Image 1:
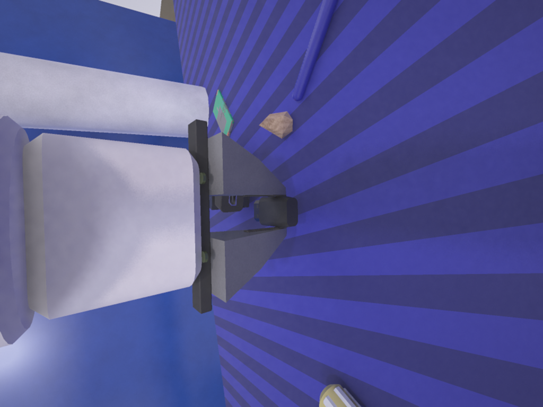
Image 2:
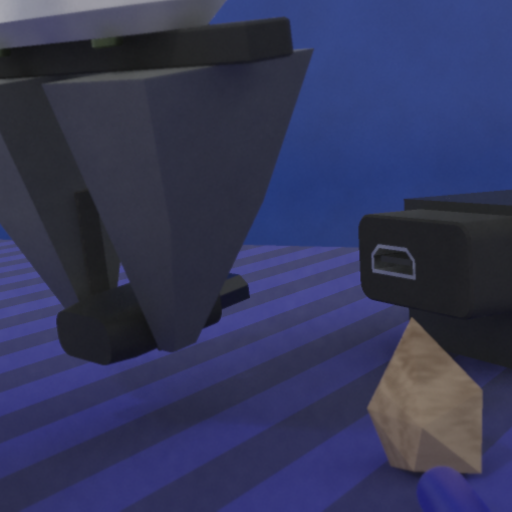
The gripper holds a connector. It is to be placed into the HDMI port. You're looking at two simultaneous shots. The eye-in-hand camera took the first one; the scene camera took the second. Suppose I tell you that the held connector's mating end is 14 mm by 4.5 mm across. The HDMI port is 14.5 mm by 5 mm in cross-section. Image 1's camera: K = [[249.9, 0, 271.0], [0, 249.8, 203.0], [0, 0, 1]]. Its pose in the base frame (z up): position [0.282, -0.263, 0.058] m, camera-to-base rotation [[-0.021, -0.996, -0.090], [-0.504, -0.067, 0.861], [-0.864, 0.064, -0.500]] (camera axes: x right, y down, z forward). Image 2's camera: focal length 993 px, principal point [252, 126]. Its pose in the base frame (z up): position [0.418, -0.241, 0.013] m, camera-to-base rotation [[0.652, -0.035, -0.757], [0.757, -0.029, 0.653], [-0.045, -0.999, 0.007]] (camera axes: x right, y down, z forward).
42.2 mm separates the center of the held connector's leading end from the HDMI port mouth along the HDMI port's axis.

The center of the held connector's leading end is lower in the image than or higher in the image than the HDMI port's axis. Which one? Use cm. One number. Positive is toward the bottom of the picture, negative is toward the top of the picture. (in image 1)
-0.13

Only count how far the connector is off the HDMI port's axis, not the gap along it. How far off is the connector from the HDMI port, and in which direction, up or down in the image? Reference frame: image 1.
1.3 mm up

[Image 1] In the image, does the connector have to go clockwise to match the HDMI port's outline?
No.

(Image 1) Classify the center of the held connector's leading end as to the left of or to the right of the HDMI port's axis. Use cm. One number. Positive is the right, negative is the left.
0.01

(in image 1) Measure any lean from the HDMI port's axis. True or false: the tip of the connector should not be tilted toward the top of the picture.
False

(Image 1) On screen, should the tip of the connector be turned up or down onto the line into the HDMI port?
up

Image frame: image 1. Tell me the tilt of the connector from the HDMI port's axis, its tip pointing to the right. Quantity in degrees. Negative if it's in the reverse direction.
-10
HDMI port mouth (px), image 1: [232, 196]
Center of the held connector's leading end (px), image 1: [256, 210]
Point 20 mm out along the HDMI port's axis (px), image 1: [242, 203]
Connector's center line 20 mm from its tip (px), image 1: [275, 211]
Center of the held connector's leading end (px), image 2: [225, 282]
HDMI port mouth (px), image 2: [392, 260]
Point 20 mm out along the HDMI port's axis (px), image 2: [315, 270]
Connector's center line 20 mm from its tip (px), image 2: [147, 312]
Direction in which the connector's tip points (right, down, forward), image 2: [0.70, -0.17, 0.69]
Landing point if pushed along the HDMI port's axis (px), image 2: [396, 261]
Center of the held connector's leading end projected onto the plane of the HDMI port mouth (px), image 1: [233, 194]
